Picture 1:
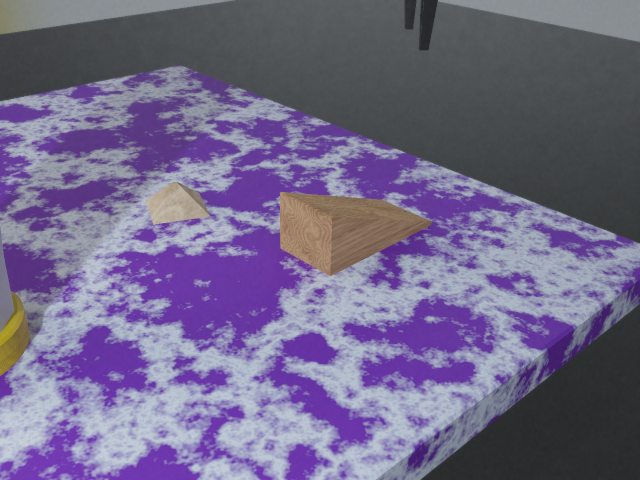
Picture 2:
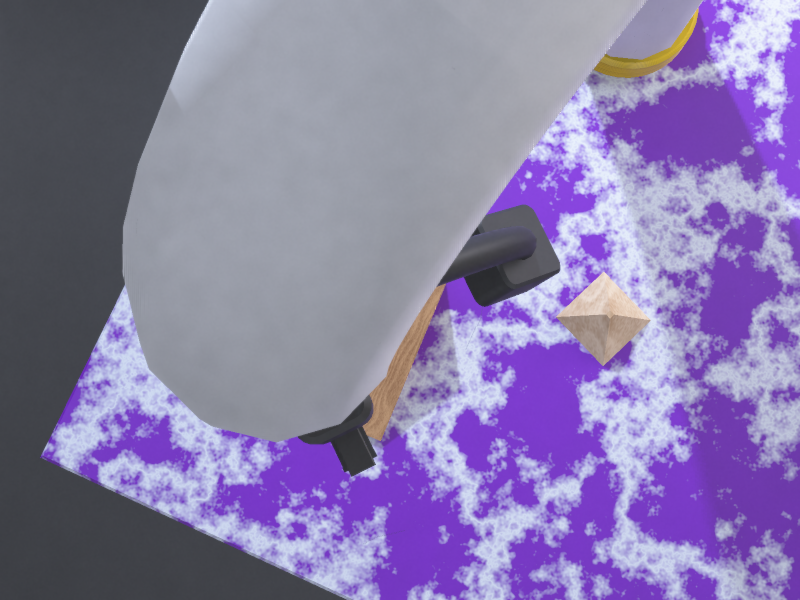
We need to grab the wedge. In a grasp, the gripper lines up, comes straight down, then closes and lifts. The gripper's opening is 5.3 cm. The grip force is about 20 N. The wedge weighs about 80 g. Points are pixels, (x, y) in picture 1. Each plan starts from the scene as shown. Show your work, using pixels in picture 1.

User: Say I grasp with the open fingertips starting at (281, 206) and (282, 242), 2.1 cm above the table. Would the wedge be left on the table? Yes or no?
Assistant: Way in: clear.
The fingers overlap it by 2.3 cm from their tips.
They meet a corner or a slope.
That's too steep for friction to hold.
Answer: Yes

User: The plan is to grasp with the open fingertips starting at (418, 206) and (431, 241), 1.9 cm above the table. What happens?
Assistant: Way in: clear.
Between the pads: nothing. They close 0.8 cm short of it.
Answer: The fingers miss it, and close on air.
